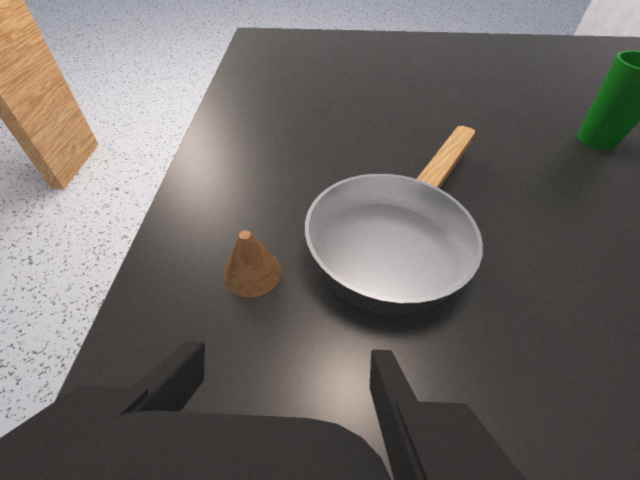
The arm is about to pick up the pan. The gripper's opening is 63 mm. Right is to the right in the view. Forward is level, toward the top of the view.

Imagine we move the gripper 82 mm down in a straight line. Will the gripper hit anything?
No
